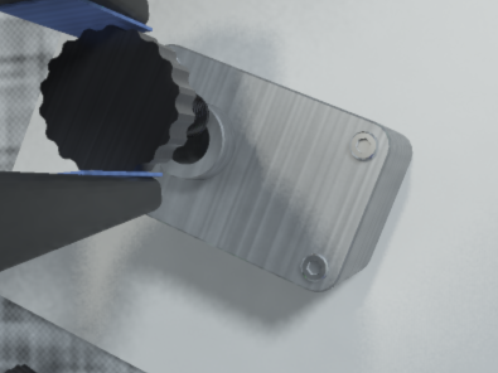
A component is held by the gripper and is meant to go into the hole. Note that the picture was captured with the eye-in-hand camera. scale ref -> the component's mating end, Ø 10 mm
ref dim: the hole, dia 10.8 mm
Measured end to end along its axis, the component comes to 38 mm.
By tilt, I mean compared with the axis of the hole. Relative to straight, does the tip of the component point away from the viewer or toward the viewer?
away

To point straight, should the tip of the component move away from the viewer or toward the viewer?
toward

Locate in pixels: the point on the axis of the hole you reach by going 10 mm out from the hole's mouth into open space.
(166, 136)

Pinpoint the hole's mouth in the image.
(186, 139)

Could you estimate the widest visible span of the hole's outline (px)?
50 px

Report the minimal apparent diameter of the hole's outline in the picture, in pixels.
46 px

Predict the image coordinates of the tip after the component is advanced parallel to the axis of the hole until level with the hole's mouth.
(197, 117)

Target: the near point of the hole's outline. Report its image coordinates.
(209, 143)

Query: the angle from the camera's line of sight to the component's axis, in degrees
19.5°

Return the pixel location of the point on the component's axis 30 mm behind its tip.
(128, 104)

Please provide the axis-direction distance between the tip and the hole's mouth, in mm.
5.5 mm

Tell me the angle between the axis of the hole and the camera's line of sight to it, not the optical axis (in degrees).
23.8°

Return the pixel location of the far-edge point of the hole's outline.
(163, 135)

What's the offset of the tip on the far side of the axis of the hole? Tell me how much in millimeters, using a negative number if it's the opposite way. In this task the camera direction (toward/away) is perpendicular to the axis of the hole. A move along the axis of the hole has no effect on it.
-1.7

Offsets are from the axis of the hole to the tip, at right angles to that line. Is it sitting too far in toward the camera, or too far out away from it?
Too far in toward the camera

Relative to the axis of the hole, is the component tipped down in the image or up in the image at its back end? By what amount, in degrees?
down, 0.7°

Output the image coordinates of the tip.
(187, 115)

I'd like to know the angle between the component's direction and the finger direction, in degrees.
4.6°
